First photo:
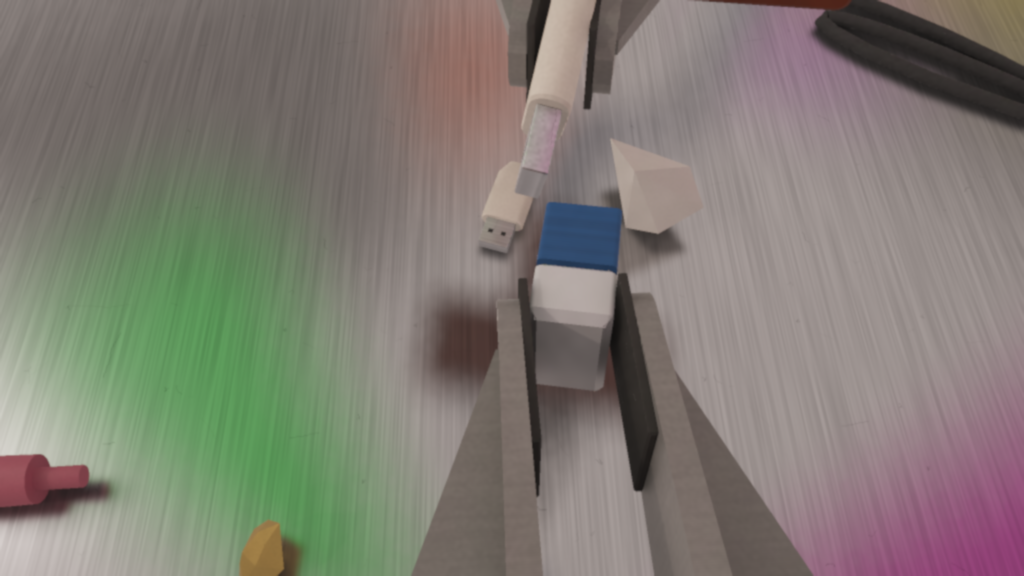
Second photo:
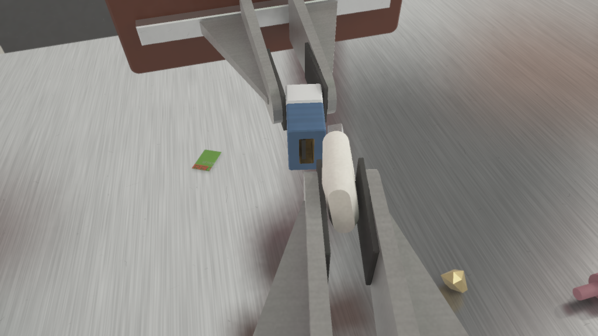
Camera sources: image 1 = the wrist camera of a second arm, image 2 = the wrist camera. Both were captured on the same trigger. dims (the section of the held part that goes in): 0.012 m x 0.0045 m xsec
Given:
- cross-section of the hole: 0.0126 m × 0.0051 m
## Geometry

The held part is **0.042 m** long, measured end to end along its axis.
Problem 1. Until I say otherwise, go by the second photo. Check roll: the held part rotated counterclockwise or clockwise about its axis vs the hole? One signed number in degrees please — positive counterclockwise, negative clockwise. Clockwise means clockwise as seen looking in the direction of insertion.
11

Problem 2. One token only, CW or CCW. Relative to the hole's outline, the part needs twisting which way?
CW

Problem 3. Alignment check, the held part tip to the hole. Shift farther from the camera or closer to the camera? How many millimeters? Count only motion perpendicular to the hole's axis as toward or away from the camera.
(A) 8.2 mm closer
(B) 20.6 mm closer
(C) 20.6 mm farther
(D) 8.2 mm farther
D

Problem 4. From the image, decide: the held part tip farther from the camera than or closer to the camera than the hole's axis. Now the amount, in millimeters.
Closer, 8.2 mm

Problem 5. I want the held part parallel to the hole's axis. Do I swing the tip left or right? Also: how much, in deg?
Left, 3 degrees

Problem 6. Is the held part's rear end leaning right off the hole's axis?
No

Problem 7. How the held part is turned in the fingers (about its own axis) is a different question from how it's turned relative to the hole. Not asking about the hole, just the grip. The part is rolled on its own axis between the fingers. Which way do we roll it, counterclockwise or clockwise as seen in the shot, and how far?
Clockwise, 10°

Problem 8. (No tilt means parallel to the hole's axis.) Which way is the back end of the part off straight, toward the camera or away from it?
Toward the camera, by 25°.

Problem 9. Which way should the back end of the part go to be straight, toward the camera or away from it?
Away from the camera, by 25°.
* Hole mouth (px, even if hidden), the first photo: (581, 244)
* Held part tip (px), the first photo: (530, 184)
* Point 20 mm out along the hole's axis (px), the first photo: (590, 168)
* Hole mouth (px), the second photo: (306, 151)
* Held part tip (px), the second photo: (337, 141)
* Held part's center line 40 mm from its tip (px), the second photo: (341, 207)
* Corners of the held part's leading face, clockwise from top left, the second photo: (327, 125), (341, 122), (347, 157), (334, 159)
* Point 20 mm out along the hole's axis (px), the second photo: (309, 200)
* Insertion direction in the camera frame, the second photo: [-0.04, -0.77, 0.63]
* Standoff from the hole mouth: 4.3 mm
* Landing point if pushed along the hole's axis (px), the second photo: (336, 131)
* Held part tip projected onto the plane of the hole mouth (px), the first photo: (526, 201)

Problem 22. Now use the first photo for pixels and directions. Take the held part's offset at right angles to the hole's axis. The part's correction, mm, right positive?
10.3 mm

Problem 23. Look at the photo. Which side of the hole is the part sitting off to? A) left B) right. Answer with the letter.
A

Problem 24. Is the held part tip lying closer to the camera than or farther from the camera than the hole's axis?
Closer

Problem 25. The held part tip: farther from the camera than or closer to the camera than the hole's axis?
Closer
